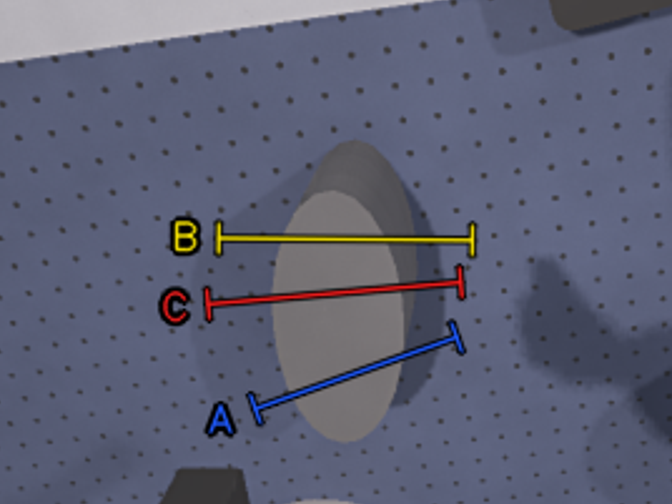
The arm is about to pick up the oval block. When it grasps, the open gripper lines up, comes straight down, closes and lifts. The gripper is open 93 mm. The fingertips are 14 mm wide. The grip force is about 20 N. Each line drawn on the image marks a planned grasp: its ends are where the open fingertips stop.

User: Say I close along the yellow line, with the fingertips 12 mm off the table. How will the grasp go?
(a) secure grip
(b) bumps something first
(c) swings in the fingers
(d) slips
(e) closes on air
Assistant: a
